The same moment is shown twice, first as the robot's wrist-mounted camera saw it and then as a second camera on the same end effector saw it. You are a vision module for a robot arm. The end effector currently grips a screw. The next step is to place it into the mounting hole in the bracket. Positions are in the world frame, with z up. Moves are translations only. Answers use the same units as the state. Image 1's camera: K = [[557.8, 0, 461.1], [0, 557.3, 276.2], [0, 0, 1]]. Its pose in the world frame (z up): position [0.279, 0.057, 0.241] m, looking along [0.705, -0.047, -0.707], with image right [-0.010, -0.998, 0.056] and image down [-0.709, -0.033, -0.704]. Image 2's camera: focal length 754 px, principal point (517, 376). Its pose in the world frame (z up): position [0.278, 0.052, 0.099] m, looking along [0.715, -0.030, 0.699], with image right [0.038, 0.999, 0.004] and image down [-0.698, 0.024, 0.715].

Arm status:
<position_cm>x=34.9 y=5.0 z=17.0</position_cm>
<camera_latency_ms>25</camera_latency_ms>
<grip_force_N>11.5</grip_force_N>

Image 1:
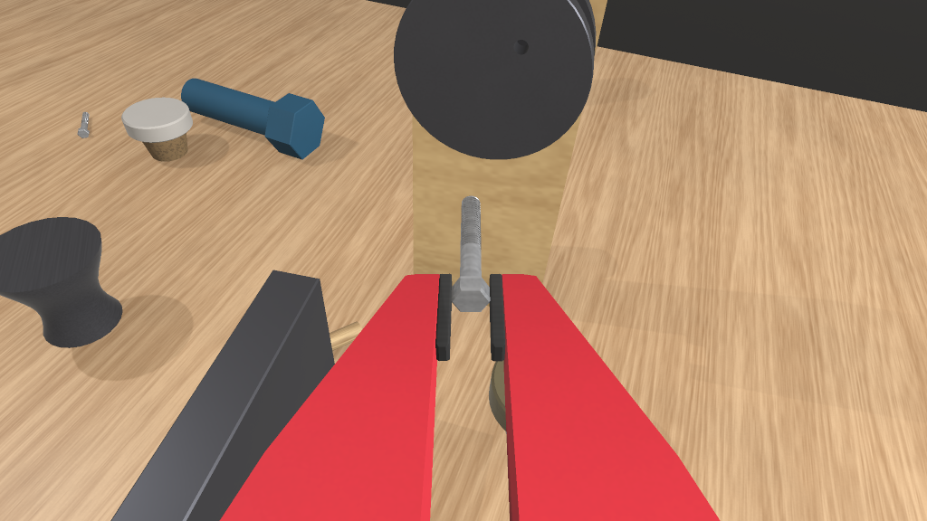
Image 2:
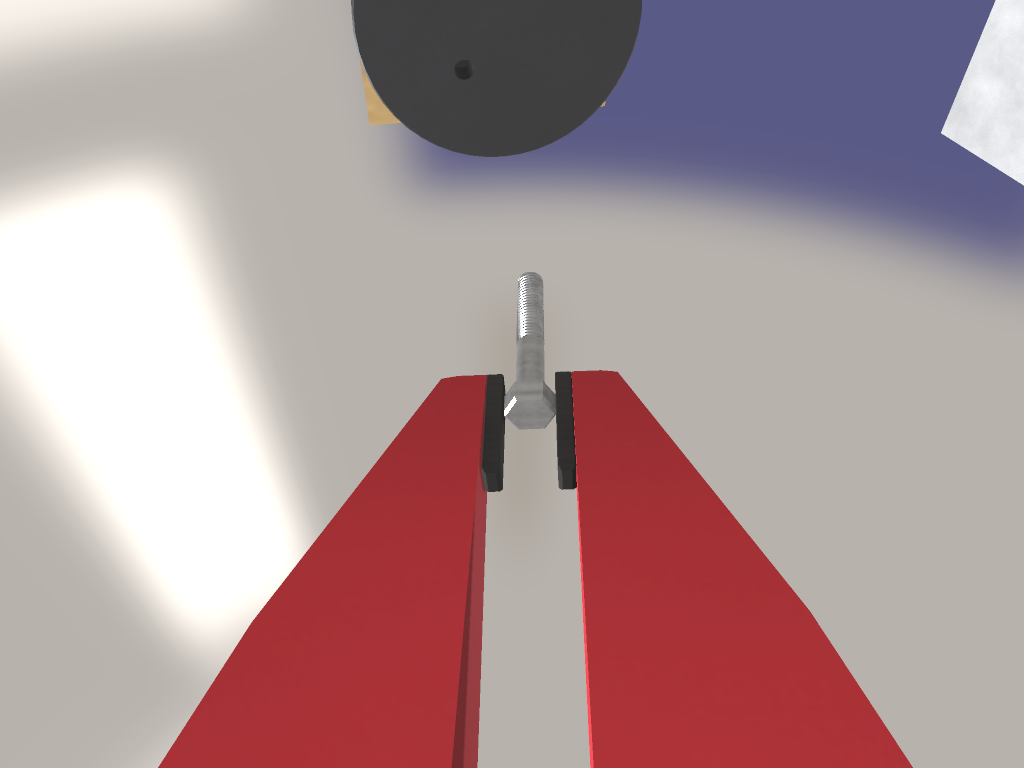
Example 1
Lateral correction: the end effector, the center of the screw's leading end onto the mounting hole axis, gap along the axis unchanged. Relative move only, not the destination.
x=0.0 y=0.0 z=0.0
